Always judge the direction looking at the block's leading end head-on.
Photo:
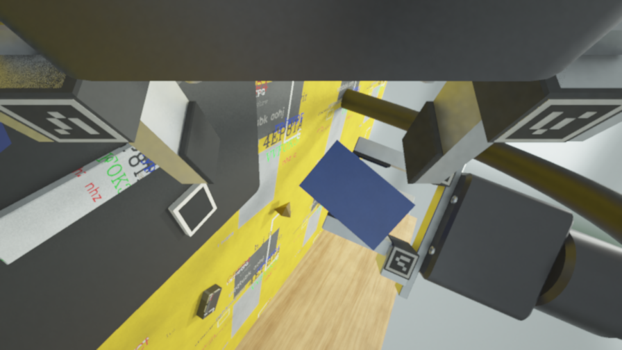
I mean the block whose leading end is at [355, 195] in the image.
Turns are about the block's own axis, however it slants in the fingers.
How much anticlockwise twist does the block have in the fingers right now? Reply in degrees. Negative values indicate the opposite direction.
-18

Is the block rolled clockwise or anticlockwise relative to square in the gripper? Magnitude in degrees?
clockwise, 18 degrees

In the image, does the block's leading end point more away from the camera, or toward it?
toward
